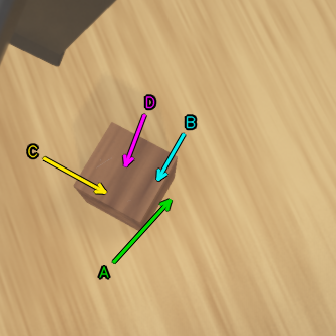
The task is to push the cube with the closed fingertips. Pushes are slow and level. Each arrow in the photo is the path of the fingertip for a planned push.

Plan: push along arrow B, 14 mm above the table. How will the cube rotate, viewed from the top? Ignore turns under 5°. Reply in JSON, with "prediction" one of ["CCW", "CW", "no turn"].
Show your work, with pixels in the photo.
The push goes from [183, 135] to [158, 178].
In the photo, it goes mostly down.
The center of mass is at [128, 181].
The push's line passes right of the center of mass.
Pushing down, right of the center of mass, turns it clockwise.
Answer: {"prediction": "CW"}
